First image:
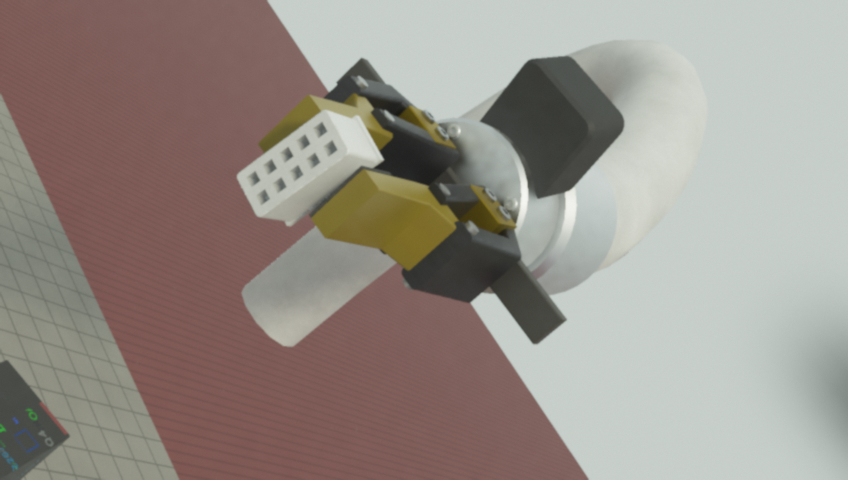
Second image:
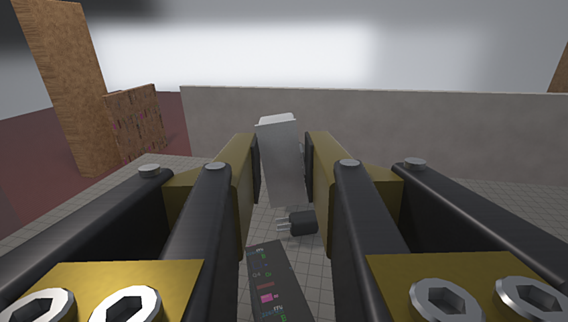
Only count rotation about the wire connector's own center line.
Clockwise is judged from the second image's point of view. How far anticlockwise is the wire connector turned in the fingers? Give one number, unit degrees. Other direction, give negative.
8
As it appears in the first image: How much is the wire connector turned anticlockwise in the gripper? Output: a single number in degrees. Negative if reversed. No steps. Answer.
-8
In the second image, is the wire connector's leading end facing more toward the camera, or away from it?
Away
